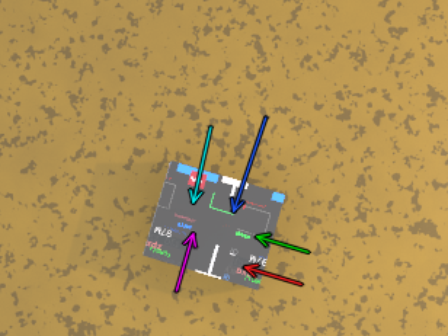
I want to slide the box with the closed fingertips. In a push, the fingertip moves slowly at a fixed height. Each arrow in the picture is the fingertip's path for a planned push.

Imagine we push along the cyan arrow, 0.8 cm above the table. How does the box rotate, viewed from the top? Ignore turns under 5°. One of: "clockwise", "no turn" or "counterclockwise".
counterclockwise
